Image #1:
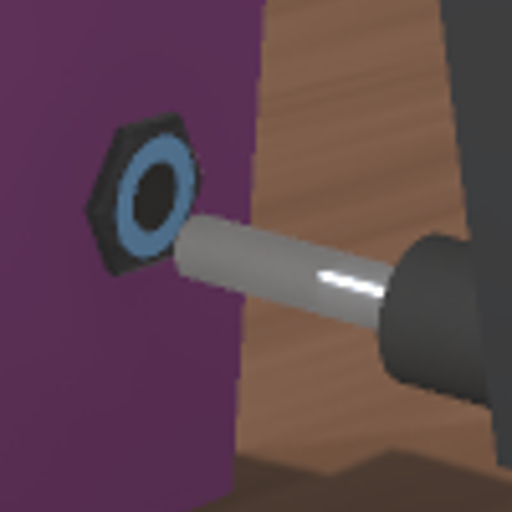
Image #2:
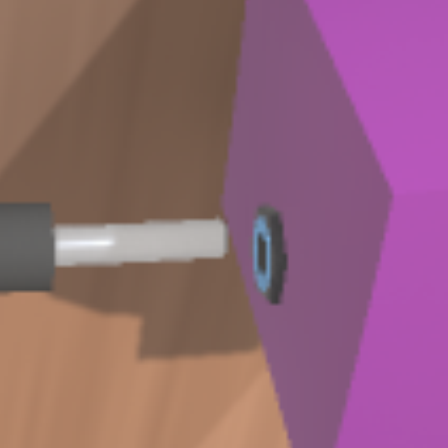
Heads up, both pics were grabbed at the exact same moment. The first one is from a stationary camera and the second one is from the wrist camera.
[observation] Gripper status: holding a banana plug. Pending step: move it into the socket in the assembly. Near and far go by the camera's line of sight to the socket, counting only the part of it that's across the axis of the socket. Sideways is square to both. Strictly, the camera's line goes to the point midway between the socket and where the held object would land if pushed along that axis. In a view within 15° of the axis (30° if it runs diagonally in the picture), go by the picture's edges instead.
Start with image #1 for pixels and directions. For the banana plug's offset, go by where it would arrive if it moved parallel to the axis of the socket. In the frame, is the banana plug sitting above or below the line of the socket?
Below
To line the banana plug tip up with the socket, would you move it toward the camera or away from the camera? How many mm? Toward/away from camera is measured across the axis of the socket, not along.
Away, 0.1 mm
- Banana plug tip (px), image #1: (187, 243)
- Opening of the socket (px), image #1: (154, 196)
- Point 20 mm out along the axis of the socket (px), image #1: (413, 267)
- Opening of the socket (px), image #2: (262, 254)
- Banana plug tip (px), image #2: (226, 237)
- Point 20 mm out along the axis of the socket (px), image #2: (65, 266)
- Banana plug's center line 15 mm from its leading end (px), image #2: (79, 245)
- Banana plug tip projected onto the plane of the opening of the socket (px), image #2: (259, 234)
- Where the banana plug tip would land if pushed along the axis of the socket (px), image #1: (143, 230)
